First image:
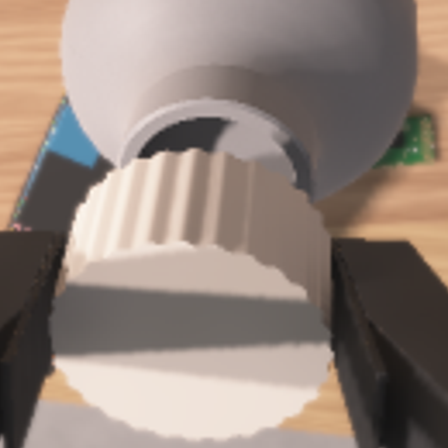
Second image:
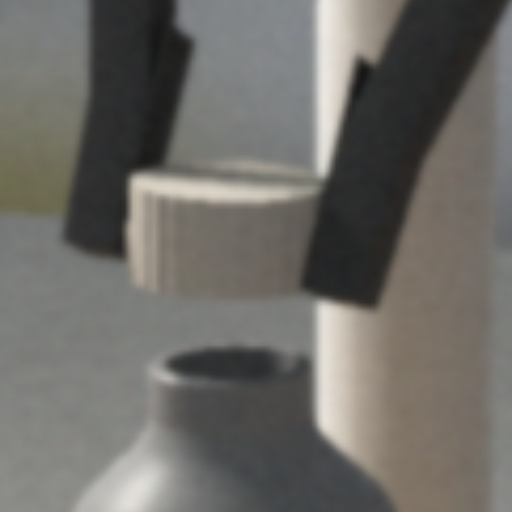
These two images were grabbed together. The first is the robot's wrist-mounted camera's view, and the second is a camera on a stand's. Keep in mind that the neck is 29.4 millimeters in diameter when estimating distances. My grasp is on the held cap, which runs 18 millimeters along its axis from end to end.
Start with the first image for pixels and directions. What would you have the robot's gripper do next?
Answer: It's lined up and straight, so slide it straight on.
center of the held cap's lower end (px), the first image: (200, 254)
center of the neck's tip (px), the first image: (214, 184)
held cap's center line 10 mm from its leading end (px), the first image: (193, 306)
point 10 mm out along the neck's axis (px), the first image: (206, 229)
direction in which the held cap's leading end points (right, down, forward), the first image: [0.13, -0.66, 0.74]
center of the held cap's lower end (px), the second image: (228, 278)
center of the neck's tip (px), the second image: (230, 362)
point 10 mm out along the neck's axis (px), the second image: (229, 308)
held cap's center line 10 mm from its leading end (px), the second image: (229, 223)
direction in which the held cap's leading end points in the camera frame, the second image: [-0.02, 0.99, 0.17]
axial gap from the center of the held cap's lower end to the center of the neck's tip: 15.4 mm
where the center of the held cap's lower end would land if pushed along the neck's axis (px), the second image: (230, 362)
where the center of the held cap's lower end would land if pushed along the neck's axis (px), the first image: (213, 183)
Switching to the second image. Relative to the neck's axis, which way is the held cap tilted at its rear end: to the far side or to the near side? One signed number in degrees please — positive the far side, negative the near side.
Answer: 0
